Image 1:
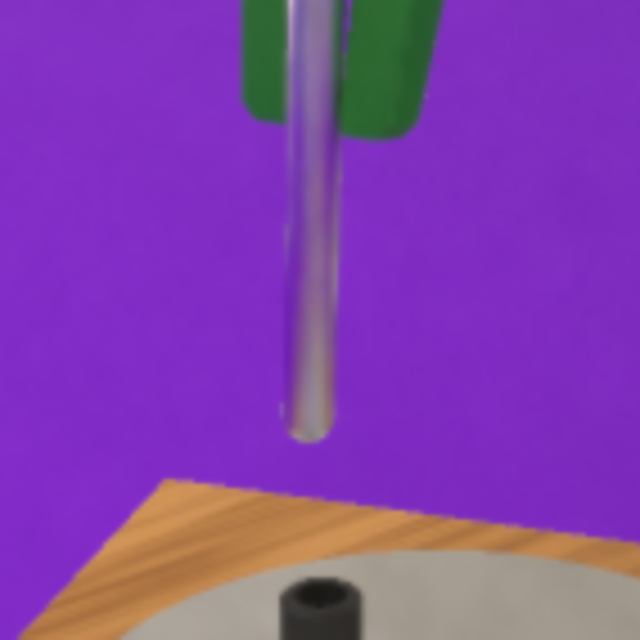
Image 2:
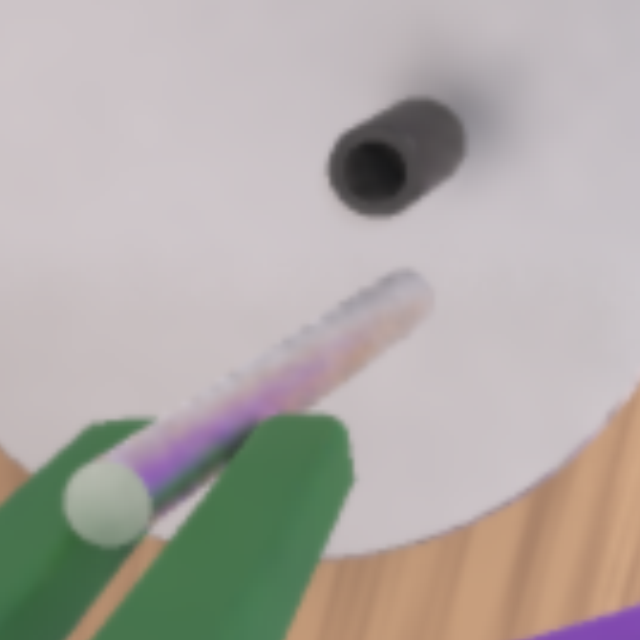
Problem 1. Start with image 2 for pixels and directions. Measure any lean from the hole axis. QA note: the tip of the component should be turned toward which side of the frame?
Left
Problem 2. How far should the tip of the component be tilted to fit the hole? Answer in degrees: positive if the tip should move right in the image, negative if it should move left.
-3°
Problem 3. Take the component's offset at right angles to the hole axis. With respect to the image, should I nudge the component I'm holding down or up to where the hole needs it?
up
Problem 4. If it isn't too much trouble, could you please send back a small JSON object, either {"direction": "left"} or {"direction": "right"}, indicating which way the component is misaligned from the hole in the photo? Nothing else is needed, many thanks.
{"direction": "right"}
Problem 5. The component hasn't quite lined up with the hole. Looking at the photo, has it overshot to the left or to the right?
It has overshot to the right.
